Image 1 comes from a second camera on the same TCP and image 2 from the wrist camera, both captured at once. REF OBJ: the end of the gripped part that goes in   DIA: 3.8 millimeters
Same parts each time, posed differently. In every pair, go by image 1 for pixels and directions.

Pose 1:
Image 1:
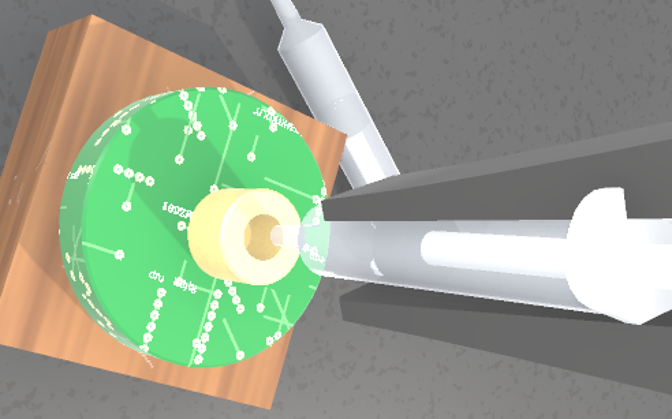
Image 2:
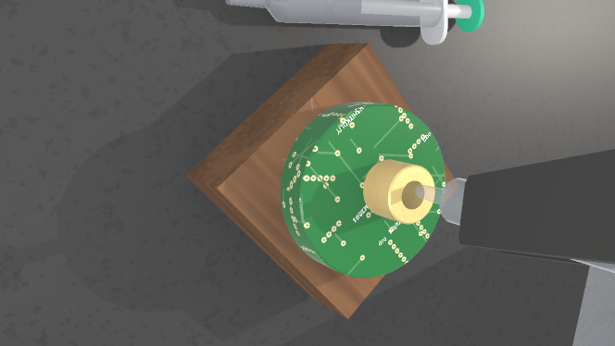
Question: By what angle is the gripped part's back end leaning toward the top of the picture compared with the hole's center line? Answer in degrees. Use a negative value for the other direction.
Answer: 0
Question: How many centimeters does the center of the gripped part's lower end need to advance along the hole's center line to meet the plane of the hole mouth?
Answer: 0.21 cm

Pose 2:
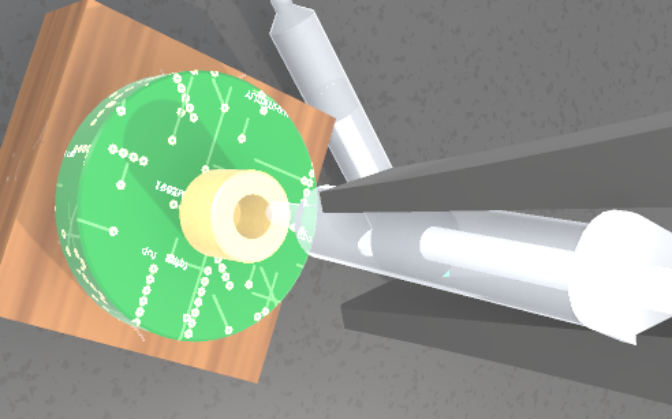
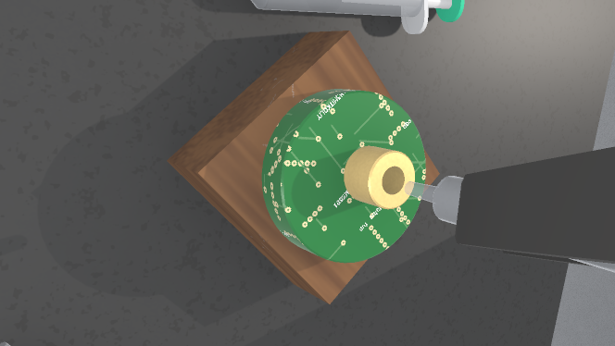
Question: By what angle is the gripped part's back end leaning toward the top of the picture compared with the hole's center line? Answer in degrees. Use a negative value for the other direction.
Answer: -4
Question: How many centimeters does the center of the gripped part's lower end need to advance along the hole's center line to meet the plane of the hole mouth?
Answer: 0.79 cm

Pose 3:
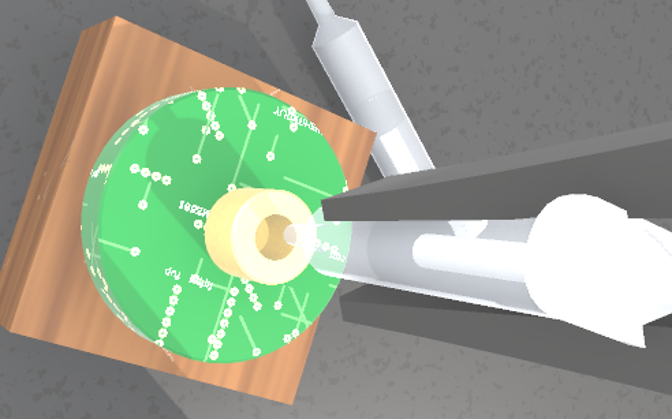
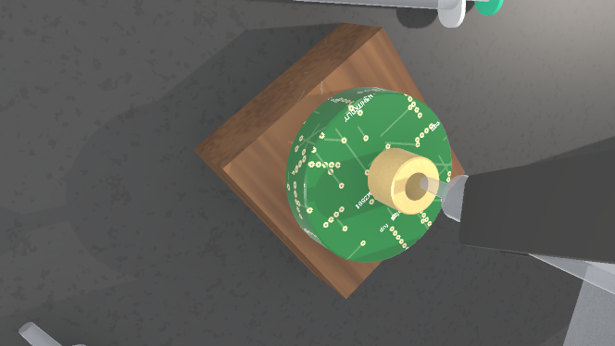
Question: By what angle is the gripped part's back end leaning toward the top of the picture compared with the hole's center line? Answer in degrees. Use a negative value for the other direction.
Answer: 1
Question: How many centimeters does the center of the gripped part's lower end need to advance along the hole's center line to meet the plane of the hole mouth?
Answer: 0.25 cm

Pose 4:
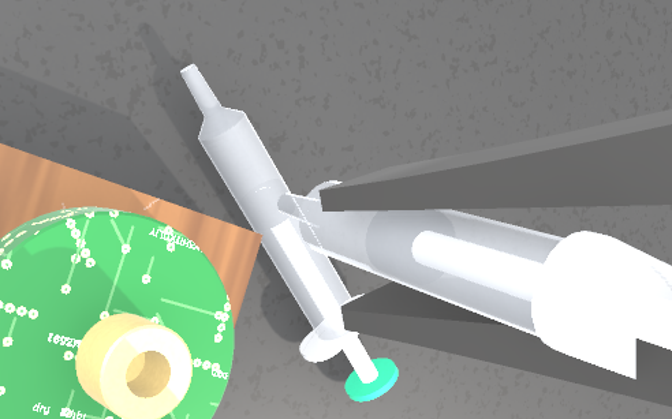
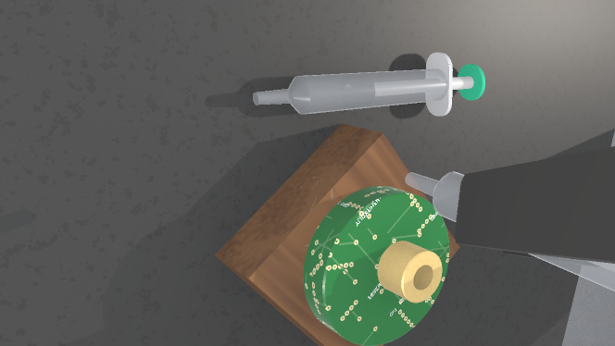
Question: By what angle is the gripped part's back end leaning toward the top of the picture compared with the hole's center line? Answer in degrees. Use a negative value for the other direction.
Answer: -5
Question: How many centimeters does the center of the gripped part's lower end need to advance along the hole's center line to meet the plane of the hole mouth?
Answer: 0.61 cm

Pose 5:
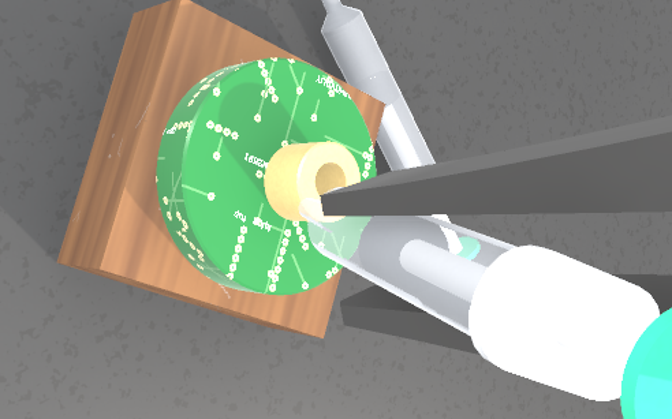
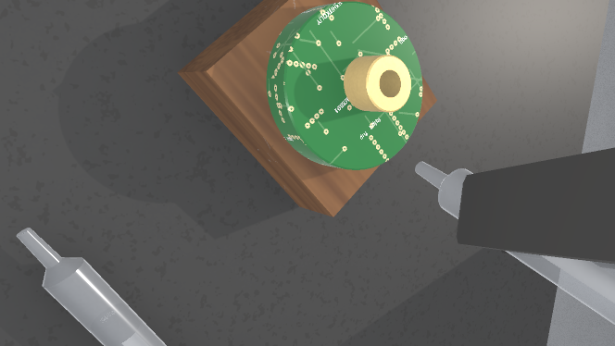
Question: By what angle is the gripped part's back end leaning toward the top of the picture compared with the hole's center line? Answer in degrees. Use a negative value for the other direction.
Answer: -9
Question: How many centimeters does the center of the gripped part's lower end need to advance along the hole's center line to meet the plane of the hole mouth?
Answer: 1.99 cm
